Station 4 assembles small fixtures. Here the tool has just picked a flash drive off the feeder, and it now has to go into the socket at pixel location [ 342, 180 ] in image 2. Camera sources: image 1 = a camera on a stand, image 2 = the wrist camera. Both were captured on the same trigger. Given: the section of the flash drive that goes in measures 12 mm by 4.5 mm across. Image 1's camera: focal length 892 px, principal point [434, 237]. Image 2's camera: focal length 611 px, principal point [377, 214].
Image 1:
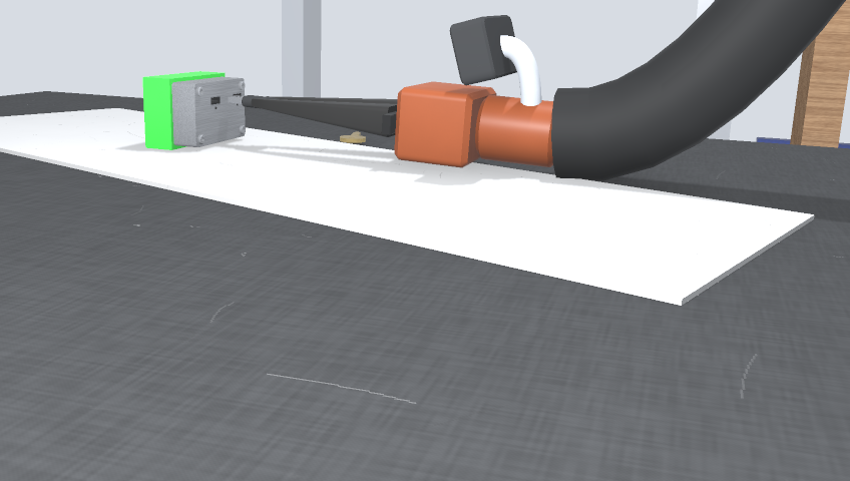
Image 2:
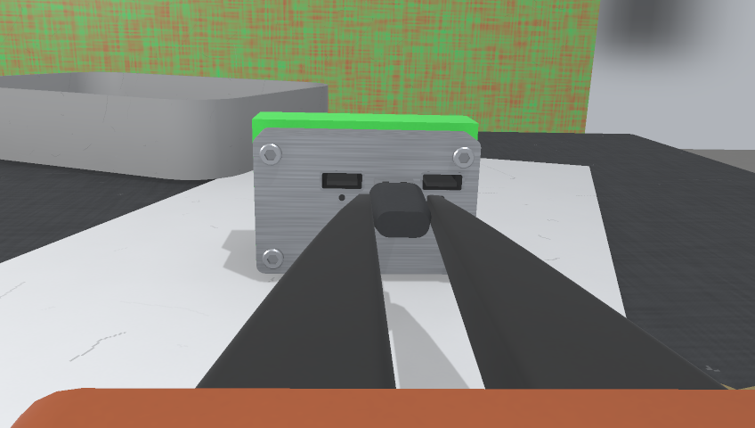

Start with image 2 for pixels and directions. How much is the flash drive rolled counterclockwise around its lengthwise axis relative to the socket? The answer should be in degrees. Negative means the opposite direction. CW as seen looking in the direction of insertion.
0
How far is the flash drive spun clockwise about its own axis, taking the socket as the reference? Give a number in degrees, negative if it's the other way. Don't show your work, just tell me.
0
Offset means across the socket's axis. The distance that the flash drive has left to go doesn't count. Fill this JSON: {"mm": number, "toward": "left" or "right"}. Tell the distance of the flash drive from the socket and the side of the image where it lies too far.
{"mm": 15.6, "toward": "right"}
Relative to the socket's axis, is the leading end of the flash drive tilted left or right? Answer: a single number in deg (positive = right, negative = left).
1
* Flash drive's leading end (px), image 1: [232, 99]
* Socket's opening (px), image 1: [215, 100]
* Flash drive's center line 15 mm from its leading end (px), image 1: [250, 101]
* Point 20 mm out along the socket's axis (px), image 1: [240, 102]
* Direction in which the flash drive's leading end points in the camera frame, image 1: [-0.95, -0.14, 0.27]
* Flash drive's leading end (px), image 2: [393, 184]
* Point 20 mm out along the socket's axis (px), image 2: [341, 196]
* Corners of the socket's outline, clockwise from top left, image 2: [321, 172], [362, 173], [361, 189], [321, 188]
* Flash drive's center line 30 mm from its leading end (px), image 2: [400, 215]
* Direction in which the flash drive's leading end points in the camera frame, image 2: [-0.04, -0.31, 0.95]
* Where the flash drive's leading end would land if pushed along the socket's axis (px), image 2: [391, 181]
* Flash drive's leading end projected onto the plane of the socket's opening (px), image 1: [226, 98]
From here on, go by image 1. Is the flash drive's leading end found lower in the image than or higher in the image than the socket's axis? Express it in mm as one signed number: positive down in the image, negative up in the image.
-2.0
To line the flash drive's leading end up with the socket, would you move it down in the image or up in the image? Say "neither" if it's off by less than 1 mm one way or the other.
Down
